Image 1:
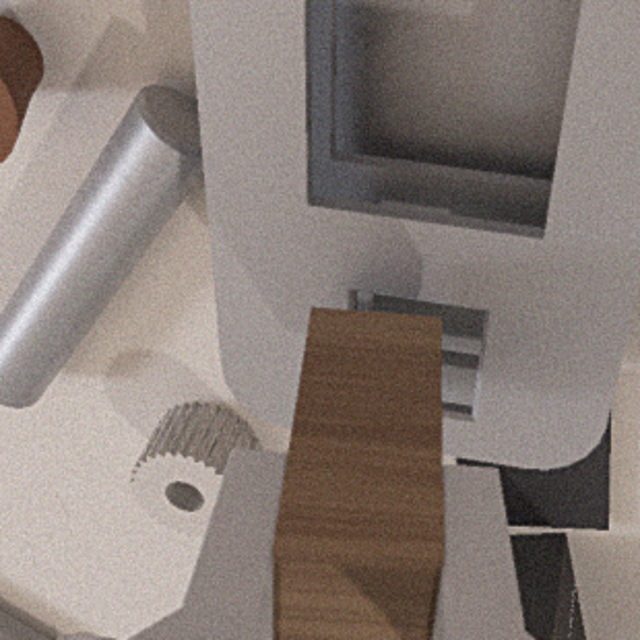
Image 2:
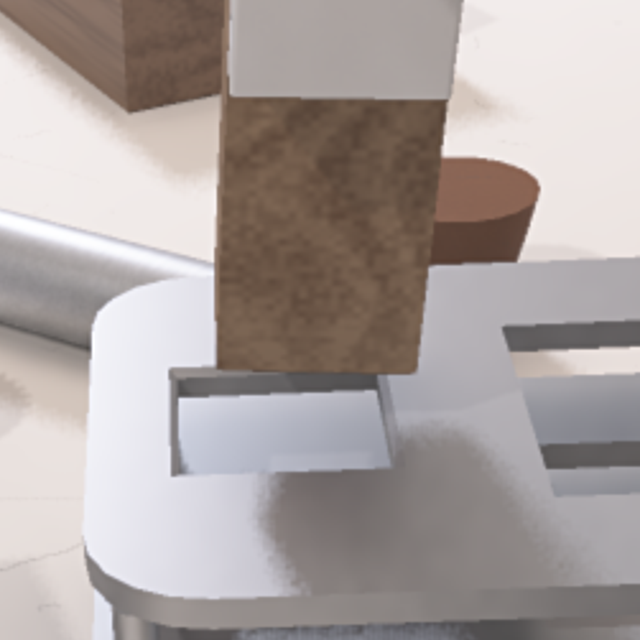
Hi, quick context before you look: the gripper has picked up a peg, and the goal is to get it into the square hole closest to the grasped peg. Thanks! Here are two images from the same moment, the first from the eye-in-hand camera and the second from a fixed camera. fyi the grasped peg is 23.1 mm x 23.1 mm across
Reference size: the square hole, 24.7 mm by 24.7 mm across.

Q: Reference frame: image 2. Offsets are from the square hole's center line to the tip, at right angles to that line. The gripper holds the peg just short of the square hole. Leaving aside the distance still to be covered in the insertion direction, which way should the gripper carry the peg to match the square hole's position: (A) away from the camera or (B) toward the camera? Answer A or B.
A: B
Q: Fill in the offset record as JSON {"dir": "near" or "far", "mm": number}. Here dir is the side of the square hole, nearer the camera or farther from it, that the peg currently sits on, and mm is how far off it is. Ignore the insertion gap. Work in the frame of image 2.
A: {"dir": "far", "mm": 7}
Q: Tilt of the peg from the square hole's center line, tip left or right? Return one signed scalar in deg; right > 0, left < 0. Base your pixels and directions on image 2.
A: -4
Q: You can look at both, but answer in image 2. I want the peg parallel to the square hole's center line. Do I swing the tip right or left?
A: Right
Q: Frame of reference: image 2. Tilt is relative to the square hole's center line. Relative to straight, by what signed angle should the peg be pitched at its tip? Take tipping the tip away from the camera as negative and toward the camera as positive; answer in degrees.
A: +10°
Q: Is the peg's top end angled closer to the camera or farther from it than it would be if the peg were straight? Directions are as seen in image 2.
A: It's angled closer to the camera.
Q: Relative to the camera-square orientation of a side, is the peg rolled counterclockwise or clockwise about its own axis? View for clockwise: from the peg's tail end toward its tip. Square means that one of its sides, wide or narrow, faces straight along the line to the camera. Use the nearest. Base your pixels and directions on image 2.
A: Counterclockwise
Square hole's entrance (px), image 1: (414, 357)
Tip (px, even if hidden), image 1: (372, 363)
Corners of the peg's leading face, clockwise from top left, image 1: (318, 309), (433, 319), (423, 413), (315, 405)
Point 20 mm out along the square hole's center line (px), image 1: (394, 422)
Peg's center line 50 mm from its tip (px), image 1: (359, 545)
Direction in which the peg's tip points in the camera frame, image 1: [0.02, -0.68, 0.73]
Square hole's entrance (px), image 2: (281, 415)
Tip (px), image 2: (311, 320)
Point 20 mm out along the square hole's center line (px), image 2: (278, 262)
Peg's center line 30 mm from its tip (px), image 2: (327, 102)
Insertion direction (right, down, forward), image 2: [0.07, 0.87, 0.48]
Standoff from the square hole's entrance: 9 mm
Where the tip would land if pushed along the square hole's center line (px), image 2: (312, 388)
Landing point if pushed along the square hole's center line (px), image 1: (382, 335)
